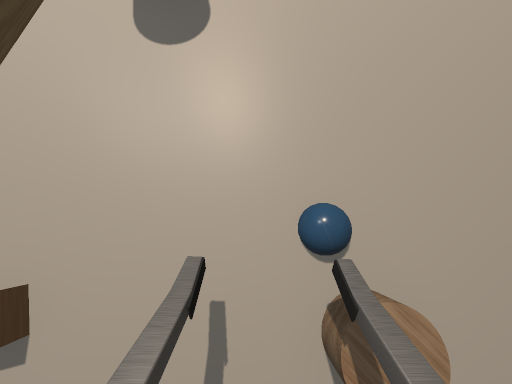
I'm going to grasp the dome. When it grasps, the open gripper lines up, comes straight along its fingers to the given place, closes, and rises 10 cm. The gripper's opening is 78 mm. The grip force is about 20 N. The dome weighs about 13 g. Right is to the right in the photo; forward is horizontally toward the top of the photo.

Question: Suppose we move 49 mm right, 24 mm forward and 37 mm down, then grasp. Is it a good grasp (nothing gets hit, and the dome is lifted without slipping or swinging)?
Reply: Yes.

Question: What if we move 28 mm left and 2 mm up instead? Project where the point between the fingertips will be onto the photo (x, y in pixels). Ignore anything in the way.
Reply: (222, 264)

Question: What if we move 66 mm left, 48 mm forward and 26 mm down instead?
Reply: (181, 194)

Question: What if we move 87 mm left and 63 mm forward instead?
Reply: (137, 164)

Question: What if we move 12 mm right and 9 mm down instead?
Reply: (286, 261)

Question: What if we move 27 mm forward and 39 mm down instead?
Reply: (265, 223)

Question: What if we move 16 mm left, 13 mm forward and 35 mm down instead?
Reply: (244, 241)

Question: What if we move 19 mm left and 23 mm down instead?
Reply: (239, 259)
